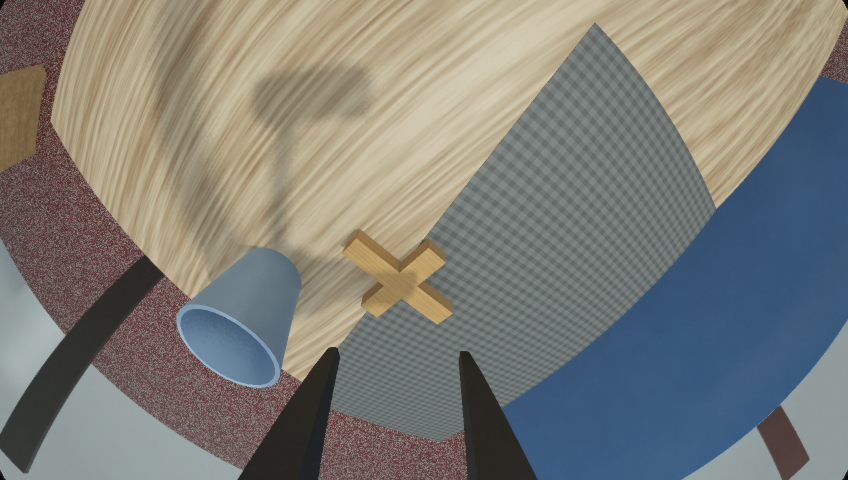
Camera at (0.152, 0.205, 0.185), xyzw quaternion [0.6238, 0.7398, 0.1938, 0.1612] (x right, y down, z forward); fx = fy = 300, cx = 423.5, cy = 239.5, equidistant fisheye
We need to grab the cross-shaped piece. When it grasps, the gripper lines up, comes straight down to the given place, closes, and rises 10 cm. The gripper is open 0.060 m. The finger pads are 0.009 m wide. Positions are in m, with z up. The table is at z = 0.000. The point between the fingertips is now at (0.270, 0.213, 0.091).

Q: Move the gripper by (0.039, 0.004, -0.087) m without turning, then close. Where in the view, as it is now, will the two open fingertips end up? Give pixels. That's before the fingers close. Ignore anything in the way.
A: (366, 299) and (442, 301)

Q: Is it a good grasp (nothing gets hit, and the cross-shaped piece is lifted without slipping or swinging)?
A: No.
